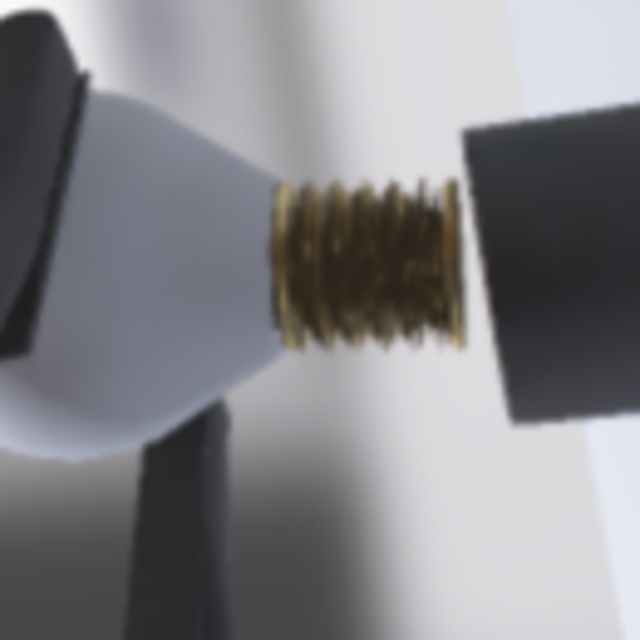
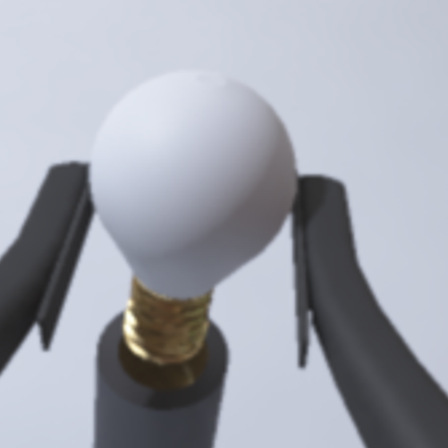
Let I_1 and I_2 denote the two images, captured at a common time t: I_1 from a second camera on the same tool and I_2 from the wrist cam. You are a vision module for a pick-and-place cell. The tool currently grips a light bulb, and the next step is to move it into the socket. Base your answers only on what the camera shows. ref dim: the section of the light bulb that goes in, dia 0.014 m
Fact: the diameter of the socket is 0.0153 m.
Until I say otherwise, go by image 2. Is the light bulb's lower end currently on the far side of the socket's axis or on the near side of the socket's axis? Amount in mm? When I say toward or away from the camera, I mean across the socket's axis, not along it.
2.1 mm to the far side
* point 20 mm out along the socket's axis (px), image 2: (172, 261)
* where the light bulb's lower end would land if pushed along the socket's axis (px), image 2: (163, 340)
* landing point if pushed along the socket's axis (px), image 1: (481, 260)
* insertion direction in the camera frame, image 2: [-0.11, 0.86, 0.49]
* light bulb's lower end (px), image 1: (463, 263)
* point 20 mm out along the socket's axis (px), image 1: (226, 306)
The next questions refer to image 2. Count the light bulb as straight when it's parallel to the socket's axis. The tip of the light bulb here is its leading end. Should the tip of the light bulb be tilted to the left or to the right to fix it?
The tip should be tilted to the right.
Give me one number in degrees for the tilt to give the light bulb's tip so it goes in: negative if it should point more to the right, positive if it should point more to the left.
-4°
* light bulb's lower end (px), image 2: (163, 334)
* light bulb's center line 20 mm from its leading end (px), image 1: (211, 267)
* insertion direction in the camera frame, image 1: [0.96, -0.16, -0.22]
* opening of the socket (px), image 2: (163, 350)
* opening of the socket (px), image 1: (484, 274)
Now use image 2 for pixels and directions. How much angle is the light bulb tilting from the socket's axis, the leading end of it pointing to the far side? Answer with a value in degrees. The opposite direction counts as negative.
-6
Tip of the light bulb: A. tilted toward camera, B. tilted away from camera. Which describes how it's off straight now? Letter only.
A
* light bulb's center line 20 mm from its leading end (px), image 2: (181, 238)
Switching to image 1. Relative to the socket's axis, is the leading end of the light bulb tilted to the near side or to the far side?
near side
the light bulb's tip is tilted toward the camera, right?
yes
